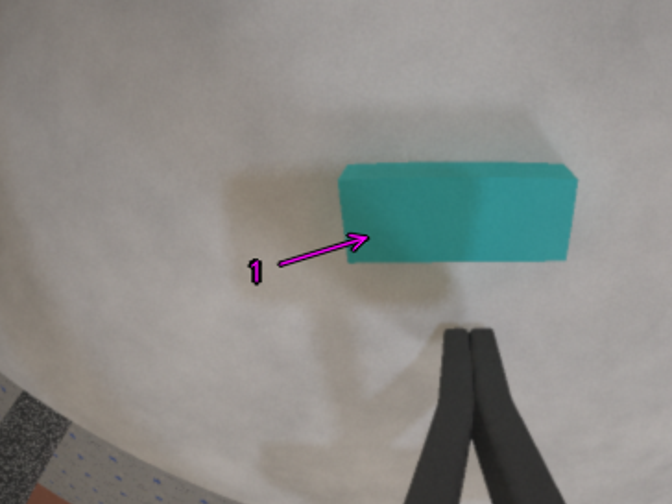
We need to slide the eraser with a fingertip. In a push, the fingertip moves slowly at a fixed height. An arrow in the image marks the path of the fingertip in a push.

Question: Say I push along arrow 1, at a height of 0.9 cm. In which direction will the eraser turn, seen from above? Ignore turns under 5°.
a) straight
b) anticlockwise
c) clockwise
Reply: a
